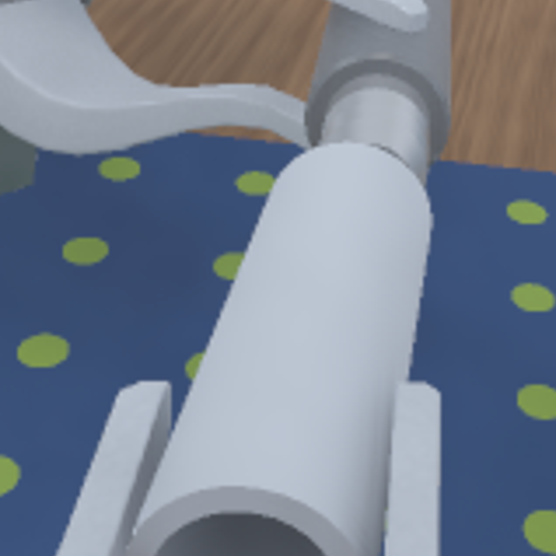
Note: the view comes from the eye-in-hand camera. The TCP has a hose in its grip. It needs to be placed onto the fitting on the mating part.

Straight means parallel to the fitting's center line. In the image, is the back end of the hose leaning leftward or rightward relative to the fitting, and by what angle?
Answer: Leftward, 4°

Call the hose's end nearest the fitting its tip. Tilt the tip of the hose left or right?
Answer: Left

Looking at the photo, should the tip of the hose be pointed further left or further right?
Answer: It should be pointed further left.

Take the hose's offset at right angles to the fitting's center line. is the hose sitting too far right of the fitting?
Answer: no

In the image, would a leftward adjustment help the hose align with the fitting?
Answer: No

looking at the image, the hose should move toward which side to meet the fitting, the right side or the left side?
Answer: the right side

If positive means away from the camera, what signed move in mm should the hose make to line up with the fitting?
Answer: +1 mm

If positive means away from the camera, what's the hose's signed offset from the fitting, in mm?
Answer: -1 mm
